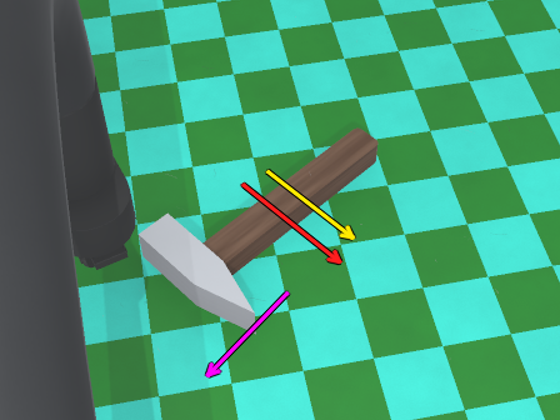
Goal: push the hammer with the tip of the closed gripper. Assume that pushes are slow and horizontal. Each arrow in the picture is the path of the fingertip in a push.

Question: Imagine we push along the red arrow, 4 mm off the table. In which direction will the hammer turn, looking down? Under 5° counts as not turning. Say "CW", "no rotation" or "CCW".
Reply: CW
